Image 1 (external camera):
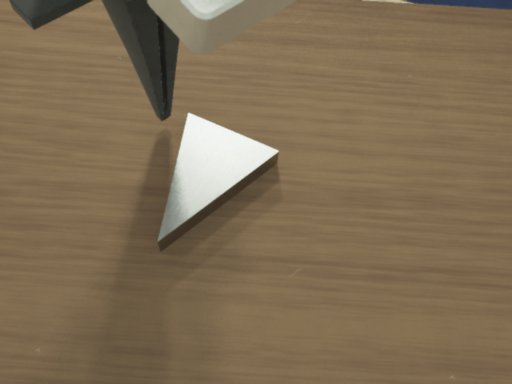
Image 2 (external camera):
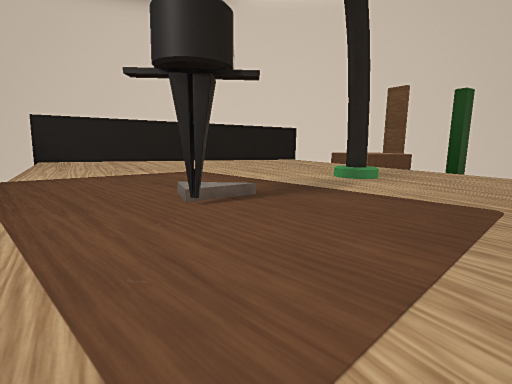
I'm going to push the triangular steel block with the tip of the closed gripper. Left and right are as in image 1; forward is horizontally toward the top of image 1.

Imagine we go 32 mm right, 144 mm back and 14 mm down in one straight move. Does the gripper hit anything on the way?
Yes.
